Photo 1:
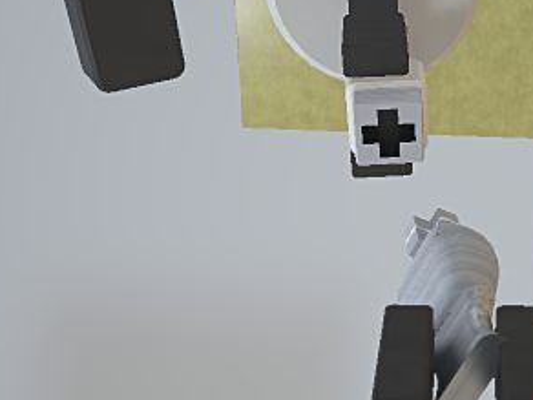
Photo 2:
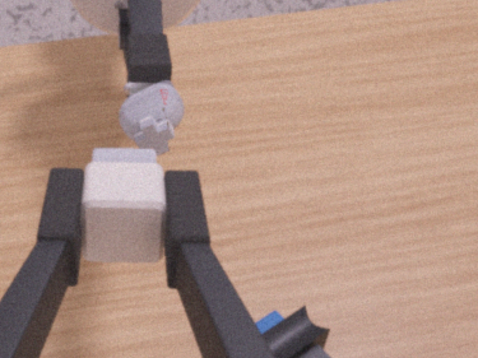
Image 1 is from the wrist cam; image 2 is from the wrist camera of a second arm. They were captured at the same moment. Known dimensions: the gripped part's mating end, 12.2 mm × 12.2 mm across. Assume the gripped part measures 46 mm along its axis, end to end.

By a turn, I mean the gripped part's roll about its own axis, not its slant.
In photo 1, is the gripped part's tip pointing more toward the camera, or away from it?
away
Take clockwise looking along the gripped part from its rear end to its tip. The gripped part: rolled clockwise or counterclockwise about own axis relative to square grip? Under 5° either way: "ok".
clockwise
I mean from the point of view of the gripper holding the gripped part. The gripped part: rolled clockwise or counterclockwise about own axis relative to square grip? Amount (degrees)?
clockwise, 28.9°
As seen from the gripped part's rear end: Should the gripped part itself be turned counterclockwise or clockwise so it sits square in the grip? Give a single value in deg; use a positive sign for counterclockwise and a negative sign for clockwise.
28.9
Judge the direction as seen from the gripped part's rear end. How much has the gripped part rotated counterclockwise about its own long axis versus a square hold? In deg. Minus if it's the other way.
-28.9
